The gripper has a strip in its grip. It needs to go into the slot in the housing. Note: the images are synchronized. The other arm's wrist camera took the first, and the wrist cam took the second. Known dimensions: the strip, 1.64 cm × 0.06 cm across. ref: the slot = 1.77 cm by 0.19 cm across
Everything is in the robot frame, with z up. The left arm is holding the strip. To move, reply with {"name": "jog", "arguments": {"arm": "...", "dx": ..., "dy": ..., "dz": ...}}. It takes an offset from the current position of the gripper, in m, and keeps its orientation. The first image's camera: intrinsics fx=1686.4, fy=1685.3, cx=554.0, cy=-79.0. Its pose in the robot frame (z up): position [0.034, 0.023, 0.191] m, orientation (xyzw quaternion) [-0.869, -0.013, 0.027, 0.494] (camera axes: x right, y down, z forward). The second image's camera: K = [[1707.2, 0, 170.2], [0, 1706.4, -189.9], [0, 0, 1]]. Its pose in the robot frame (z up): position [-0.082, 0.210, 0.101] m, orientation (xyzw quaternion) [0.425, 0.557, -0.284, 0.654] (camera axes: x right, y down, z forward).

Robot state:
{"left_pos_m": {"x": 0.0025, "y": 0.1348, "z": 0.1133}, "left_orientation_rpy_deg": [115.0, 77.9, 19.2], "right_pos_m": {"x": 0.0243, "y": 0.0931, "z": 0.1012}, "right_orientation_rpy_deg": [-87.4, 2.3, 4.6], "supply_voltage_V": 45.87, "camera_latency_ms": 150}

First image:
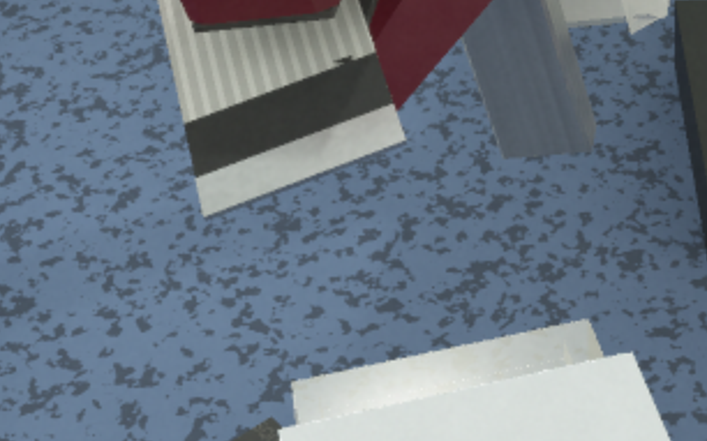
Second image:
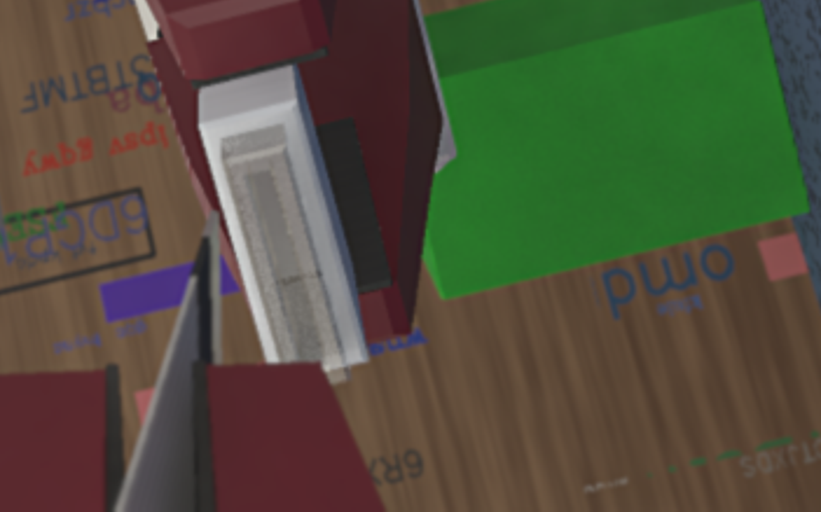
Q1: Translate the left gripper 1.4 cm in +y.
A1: {"name": "jog", "arguments": {"arm": "left", "dx": 0.0000, "dy": 0.0140, "dz": 0.0000}}
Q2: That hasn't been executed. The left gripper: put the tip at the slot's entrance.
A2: {"name": "jog", "arguments": {"arm": "left", "dx": 0.0117, "dy": -0.0145, "dz": -0.0053}}
